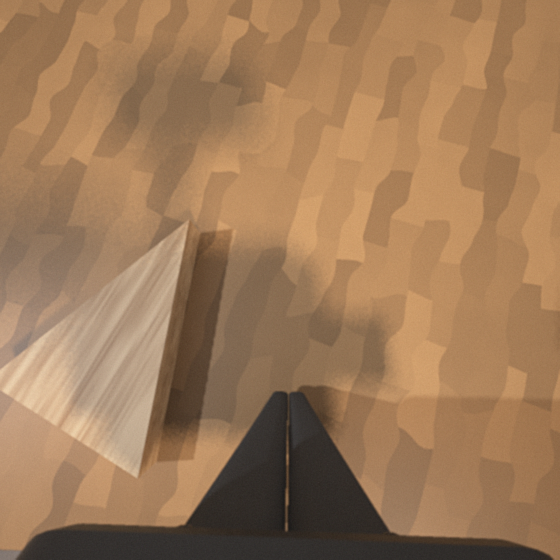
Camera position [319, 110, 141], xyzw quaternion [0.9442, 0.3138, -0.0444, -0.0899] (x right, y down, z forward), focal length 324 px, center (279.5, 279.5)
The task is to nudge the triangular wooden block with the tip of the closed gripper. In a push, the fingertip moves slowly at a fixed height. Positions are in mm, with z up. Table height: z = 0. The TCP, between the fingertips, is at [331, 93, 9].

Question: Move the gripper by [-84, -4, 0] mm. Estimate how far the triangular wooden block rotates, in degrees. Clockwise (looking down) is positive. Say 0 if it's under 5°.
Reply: -39

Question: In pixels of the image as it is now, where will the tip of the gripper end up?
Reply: [124, 280]
